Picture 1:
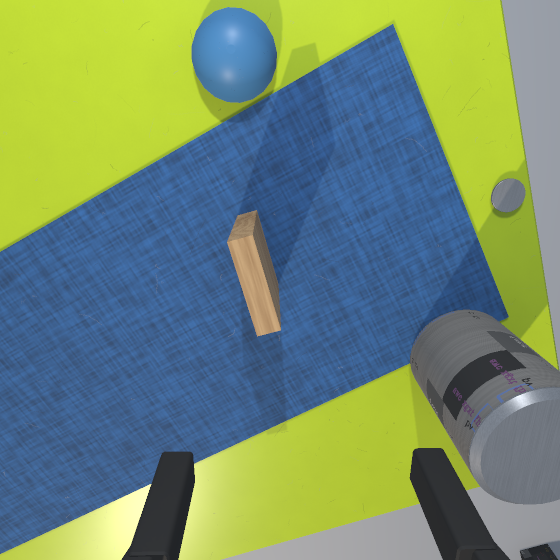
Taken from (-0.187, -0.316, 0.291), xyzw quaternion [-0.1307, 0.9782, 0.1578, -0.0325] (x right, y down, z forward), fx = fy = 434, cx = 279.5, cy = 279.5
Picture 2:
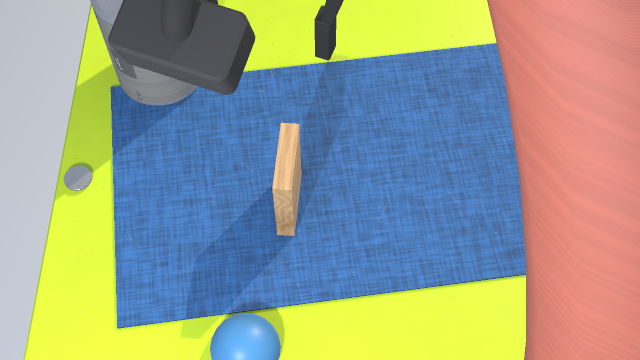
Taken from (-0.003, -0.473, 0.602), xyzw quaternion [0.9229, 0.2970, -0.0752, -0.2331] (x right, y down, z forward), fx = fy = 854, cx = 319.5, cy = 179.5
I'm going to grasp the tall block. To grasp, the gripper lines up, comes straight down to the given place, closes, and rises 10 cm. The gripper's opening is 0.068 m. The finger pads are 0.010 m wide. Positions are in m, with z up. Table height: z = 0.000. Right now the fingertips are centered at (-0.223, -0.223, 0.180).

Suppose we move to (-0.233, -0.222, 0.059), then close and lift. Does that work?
No
